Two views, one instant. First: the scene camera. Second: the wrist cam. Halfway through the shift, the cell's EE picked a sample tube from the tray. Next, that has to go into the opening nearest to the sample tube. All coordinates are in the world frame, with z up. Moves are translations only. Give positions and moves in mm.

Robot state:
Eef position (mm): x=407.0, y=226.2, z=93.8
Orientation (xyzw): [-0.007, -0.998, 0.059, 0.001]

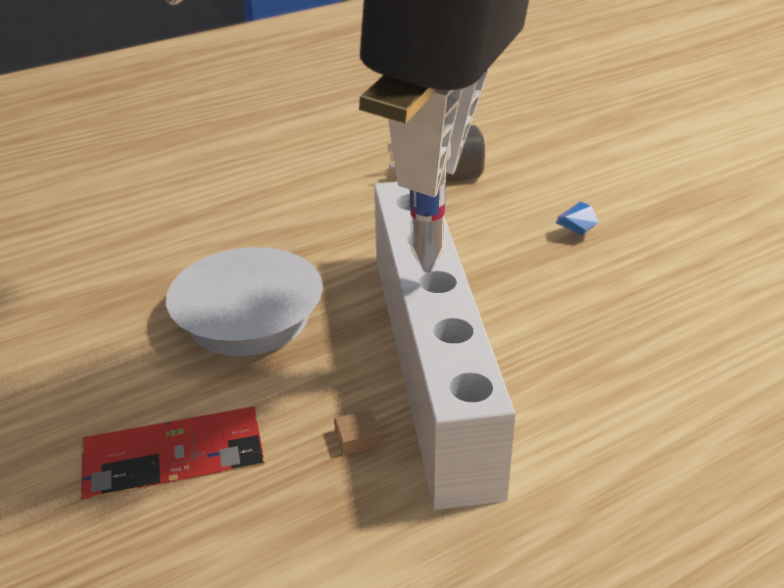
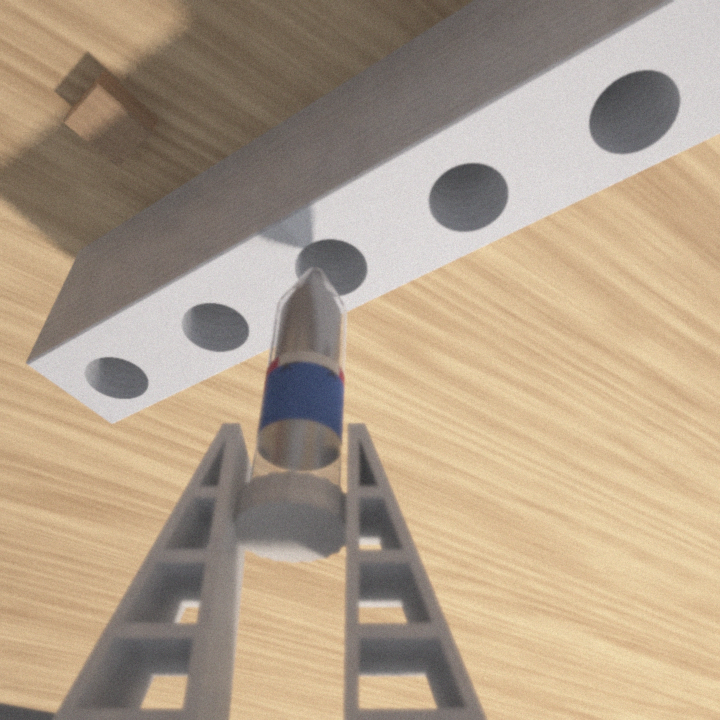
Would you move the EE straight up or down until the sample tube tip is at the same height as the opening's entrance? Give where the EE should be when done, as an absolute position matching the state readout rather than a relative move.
x=407.0, y=226.2, z=87.0
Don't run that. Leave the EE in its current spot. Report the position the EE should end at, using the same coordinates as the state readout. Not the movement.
x=407.0, y=226.2, z=93.8
